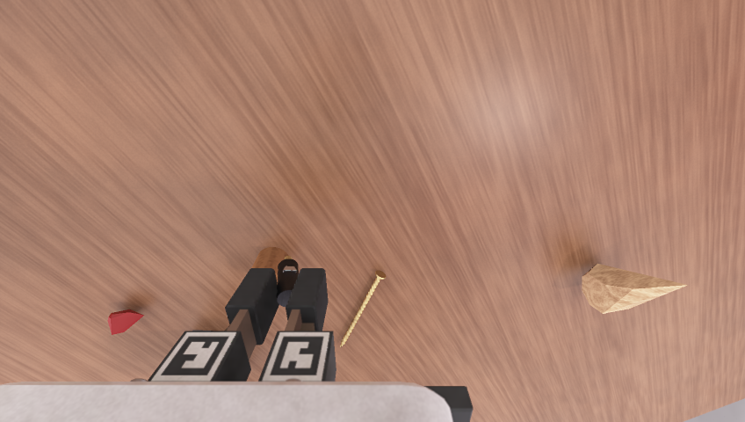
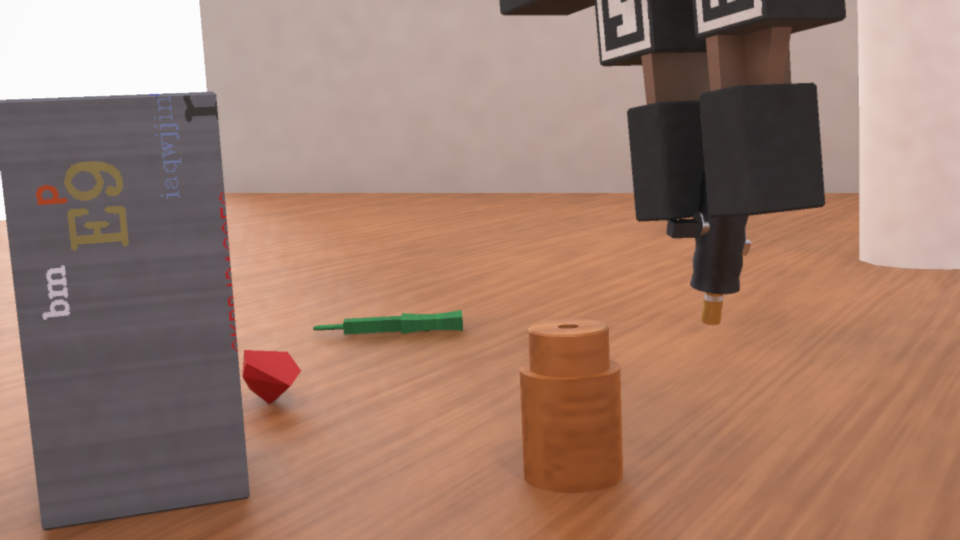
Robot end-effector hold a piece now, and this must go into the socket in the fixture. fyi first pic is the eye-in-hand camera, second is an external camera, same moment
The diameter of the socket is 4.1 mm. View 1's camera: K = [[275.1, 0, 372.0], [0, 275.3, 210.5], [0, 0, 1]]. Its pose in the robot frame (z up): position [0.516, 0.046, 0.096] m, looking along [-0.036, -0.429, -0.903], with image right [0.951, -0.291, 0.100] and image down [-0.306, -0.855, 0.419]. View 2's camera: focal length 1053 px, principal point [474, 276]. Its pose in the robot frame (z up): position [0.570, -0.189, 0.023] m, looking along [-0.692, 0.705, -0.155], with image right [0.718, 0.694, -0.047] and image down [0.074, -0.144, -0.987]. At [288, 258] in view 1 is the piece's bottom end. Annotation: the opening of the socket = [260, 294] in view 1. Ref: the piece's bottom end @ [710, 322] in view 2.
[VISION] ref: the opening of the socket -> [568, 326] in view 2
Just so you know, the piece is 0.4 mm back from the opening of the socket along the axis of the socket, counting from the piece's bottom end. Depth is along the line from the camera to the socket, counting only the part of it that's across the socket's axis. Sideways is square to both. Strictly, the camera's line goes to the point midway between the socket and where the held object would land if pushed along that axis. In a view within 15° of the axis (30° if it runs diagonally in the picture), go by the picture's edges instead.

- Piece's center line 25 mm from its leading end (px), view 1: [288, 292]
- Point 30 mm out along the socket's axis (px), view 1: [241, 344]
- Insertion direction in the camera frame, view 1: [-0.10, -0.42, 0.90]
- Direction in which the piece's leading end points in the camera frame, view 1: [-0.27, -0.41, 0.87]
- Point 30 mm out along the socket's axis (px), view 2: [562, 170]
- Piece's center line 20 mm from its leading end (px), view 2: [722, 219]
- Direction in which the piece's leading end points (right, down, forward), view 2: [-0.04, 0.95, 0.30]
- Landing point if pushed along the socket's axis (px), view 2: [710, 324]
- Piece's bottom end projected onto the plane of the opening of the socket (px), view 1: [288, 258]
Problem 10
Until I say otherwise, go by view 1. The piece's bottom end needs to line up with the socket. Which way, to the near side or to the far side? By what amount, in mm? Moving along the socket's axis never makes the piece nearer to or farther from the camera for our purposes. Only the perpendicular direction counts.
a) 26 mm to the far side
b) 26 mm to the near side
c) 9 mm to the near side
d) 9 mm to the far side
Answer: a
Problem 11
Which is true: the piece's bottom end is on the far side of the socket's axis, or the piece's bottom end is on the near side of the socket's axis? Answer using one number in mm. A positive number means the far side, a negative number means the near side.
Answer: -26
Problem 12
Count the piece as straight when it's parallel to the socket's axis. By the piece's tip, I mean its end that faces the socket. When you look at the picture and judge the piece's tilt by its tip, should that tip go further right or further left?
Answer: The tip should go further right.
